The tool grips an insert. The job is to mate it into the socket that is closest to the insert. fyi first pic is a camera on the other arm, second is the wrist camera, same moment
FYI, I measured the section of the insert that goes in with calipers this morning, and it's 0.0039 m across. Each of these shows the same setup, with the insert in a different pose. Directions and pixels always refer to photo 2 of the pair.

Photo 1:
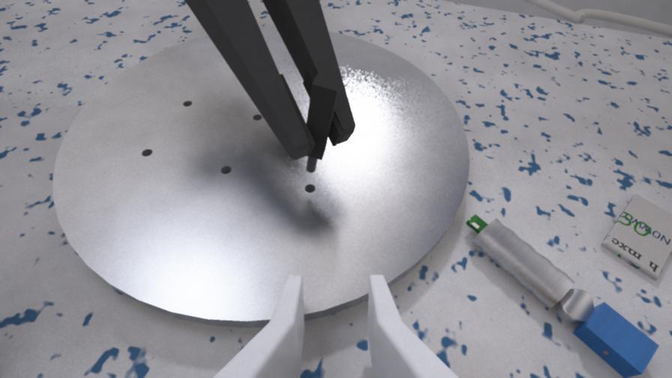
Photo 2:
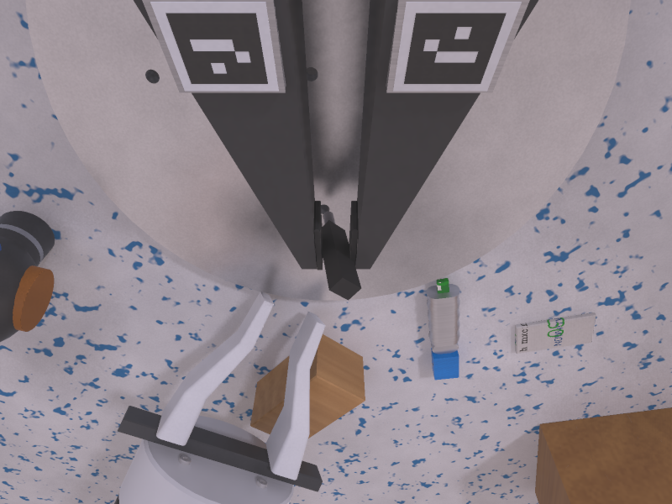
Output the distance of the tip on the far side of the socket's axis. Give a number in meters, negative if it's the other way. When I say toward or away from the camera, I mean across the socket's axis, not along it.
-0.0027

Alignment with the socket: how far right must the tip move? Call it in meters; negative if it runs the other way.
-0.0017
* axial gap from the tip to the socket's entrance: 0.0084 m

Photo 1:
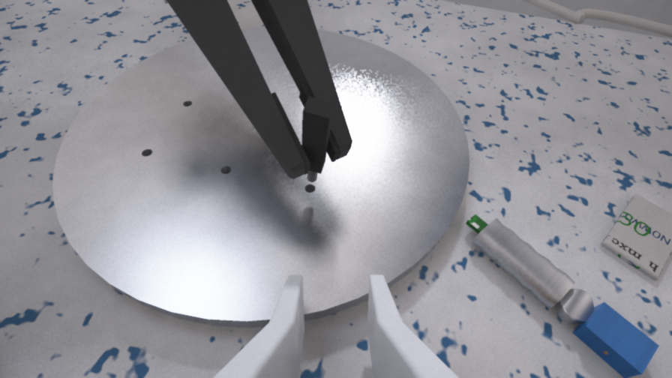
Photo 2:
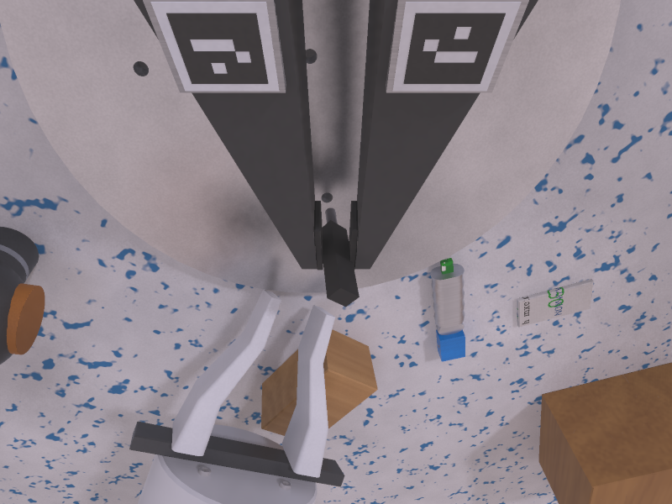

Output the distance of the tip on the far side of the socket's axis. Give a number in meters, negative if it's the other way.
0.0013

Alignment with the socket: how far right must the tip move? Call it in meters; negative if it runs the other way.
-0.0003
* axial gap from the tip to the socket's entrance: 0.0078 m

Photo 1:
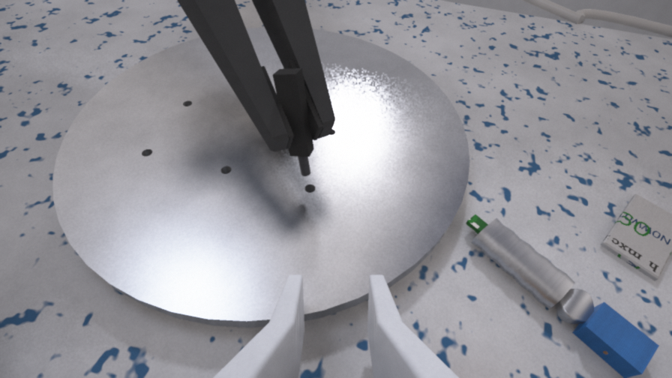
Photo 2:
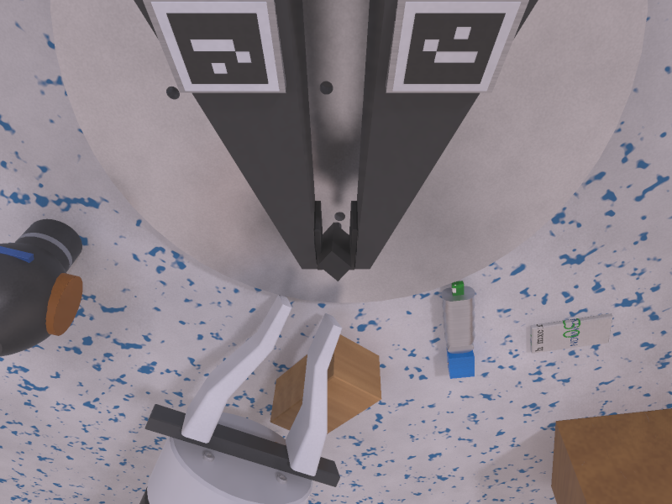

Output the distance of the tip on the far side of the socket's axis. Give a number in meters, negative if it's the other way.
-0.0012

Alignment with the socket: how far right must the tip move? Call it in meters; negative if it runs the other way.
0.0010
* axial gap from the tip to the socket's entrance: 0.0087 m

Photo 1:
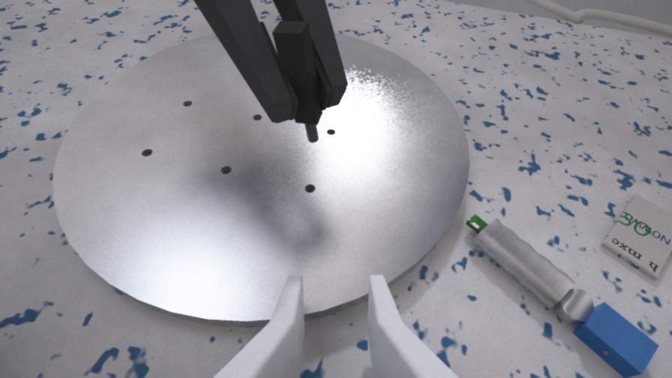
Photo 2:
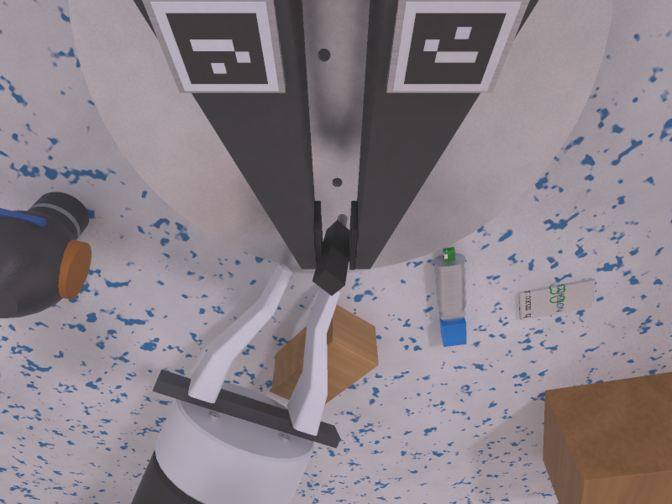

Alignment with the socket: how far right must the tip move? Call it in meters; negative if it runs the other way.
-0.0019
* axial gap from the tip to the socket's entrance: 0.0271 m

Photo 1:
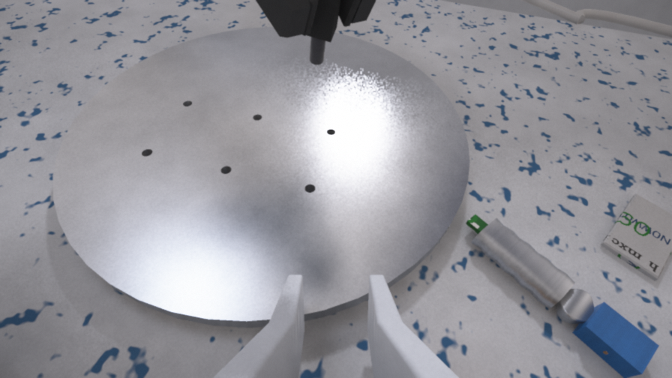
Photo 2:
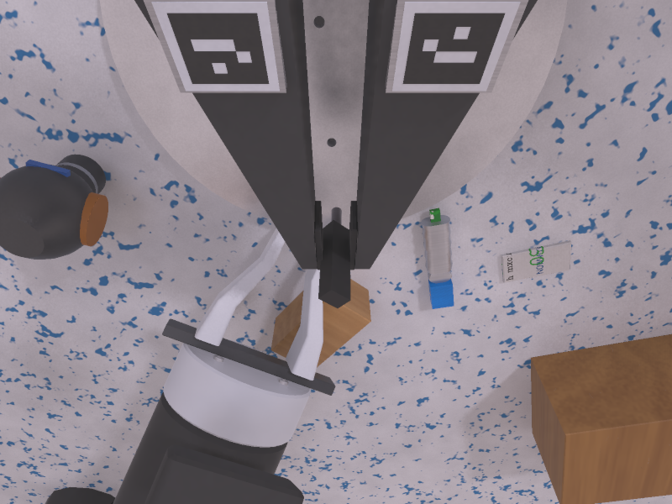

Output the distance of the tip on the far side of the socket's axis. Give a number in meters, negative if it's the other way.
0.0022

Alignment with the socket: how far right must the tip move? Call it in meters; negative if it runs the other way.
-0.0023
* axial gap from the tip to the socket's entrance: 0.0587 m
